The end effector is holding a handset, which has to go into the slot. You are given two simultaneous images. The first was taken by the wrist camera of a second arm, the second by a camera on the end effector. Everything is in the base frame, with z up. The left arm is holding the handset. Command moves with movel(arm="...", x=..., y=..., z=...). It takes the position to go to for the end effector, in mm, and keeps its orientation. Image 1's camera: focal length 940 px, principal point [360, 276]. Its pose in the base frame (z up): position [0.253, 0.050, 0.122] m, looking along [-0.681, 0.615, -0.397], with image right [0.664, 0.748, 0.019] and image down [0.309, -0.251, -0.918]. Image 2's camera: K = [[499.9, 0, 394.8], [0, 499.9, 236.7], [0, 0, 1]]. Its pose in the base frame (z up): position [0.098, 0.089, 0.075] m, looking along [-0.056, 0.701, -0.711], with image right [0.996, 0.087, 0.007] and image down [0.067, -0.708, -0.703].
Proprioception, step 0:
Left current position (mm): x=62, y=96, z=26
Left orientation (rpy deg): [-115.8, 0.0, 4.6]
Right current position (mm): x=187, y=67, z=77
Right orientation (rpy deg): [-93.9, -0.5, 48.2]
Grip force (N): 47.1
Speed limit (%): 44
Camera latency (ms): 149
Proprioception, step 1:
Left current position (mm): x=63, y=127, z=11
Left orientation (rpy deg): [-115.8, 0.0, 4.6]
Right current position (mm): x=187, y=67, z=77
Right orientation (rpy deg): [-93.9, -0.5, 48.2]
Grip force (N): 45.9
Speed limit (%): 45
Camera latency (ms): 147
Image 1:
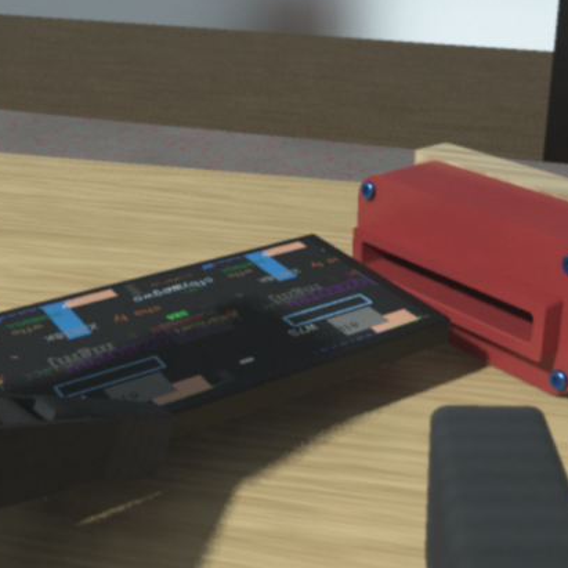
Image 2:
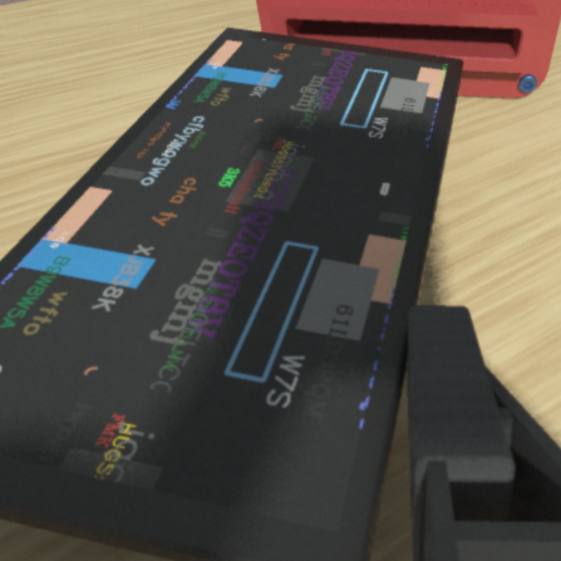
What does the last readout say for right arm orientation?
[-93.9, -0.5, 48.2]
